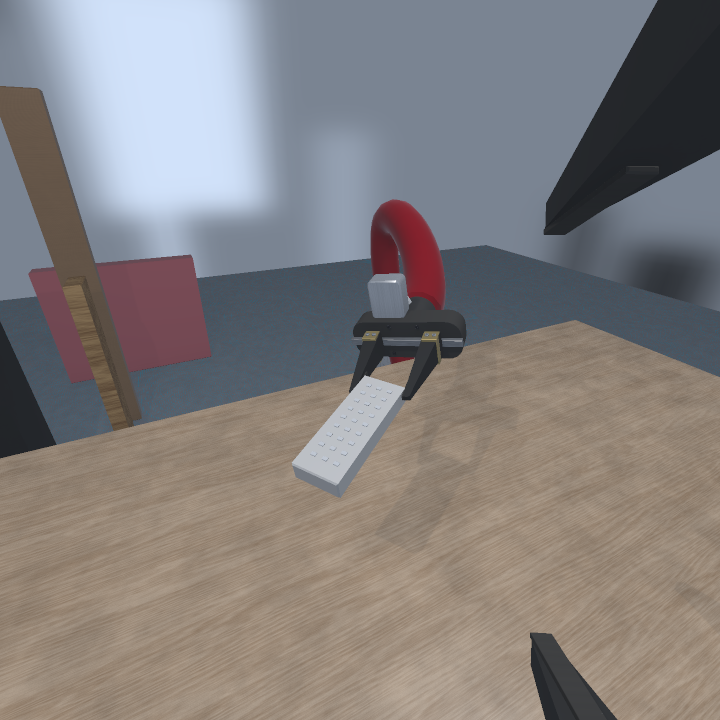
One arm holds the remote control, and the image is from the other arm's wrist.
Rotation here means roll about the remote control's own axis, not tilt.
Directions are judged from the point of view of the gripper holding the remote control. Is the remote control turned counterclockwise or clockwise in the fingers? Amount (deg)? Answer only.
Counterclockwise, 9°
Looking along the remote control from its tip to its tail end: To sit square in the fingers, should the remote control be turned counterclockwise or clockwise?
Counterclockwise
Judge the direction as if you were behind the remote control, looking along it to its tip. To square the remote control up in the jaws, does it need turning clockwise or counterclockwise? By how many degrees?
Clockwise, 9°
